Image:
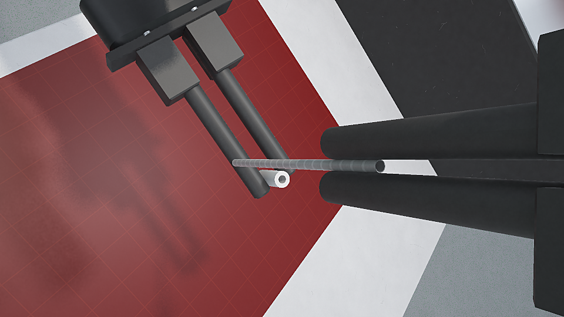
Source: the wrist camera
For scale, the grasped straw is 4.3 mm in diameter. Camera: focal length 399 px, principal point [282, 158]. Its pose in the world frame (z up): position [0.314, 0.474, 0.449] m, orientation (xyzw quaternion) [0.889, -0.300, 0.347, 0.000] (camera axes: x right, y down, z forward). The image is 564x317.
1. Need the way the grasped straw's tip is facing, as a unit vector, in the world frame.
[0.27, 0.07, -0.96]
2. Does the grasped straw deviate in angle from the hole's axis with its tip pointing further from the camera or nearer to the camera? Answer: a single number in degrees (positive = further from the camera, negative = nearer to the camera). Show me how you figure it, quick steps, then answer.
If it were straight, the grasped straw would be seen about 20° from end-on
It's seen about 22° from end-on
Its back end leans 22 - 20 = 2° further from the camera, so its tip points nearer to the camera
Answer: -2
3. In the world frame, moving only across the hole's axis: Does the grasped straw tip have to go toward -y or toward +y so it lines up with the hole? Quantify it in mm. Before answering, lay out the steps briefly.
Move toward the bottom of the picture ≈ 8.1 mm, along [-0.60, -0.77, -0.22]
Move further from the camera ≈ 32.4 mm, along [0.75, -0.63, 0.19]
y: 8.1 × -0.77 + 32.4 × -0.63 = -26.6 mm
Answer: -y, 26.6 mm
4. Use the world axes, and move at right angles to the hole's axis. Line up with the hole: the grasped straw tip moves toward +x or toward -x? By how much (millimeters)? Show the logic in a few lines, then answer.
Move toward the bottom of the picture ≈ 8.1 mm, along [-0.60, -0.77, -0.22]
Move further from the camera ≈ 32.4 mm, along [0.75, -0.63, 0.19]
x: 8.1 × -0.6 + 32.4 × 0.75 = 19.4 mm
Answer: +x, 19.4 mm
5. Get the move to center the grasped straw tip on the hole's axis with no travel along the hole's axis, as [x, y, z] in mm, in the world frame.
[19.4, -26.8, 4.4]
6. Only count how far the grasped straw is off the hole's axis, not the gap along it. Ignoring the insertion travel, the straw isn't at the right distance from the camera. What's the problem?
It's too close to the camera.
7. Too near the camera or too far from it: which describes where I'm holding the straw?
Too near the camera.
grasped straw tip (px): [235, 162]
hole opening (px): [282, 179]
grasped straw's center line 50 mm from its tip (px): [273, 163]
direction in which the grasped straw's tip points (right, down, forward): [-0.47, 0.00, 0.88]
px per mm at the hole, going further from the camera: 1.4
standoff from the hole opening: 0.2 mm
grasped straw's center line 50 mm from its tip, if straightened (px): [270, 163]
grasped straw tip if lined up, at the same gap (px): [282, 179]
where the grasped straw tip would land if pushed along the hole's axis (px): [235, 162]
